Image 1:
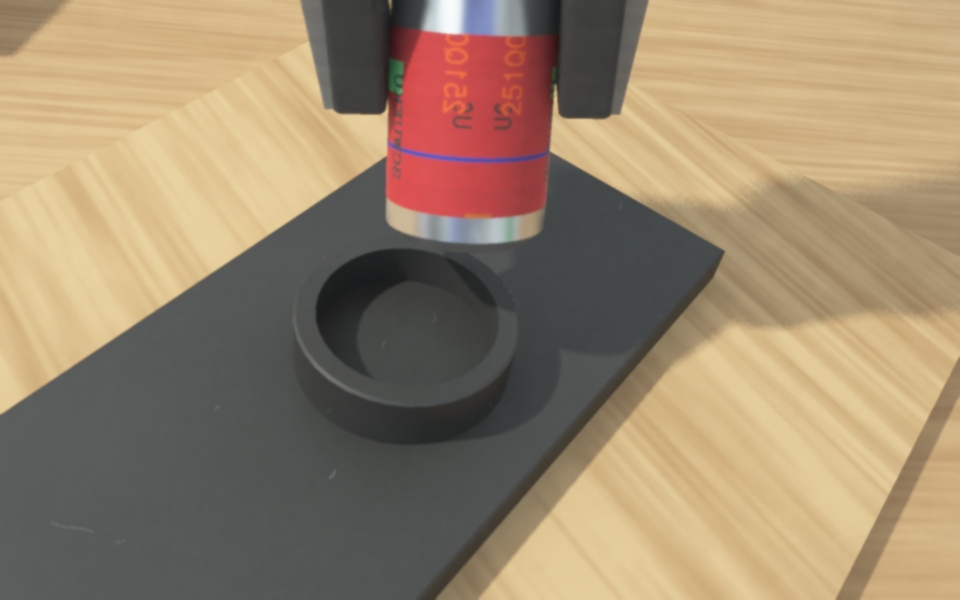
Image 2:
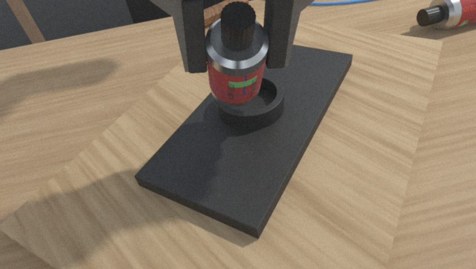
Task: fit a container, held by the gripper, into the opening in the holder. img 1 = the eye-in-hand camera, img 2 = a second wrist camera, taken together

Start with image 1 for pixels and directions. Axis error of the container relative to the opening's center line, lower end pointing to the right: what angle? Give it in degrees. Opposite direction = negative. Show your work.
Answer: Lower end at (464,233)
30 mm back along its center line: (474,23)
If it were straight, that would be at (495,60)
The difference has a component of 24.7 px to the left
At about 7.62 px/mm, that's 24.7 / 7.62 = 3.2 mm
Its tail end leans asin(3.2 / 30) = 6° that way, so its lower end points to the right
So: 6
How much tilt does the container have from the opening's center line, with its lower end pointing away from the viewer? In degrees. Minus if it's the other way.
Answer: -27
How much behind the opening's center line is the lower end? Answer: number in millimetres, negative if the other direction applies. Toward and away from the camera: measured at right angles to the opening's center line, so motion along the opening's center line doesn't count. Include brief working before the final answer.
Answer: Image 1: lower end at (464,233), opening at (408,312)
Image 2: lower end at (234,85), opening at (249,92)
Let g be the gap along the axis, d the offset away from image 1's camera, and s the offset to the right in image 1
s ≈ 6.4 mm
In image 1 it looks 12.7 mm out along the axis: 0.67 g + 0.74 d - 0.02 s = 12.7
In image 2 it looks 4.0 mm out along the axis: 0.79 g - 0.61 d - 0.01 s = 4.0
Solving: g = 10.9 mm, d = 7.5 mm
So: 7.5
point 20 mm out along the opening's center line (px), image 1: (421,214)
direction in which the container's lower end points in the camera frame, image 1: [-0.05, 0.94, 0.34]
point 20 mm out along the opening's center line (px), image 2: (245,58)
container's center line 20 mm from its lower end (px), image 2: (235,62)
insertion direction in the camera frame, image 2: [0.11, 0.71, 0.70]
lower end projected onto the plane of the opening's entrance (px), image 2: (237,103)
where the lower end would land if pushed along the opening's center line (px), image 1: (455,284)
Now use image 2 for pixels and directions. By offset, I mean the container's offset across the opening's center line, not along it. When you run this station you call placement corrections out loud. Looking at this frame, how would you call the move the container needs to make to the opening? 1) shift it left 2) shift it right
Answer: 2
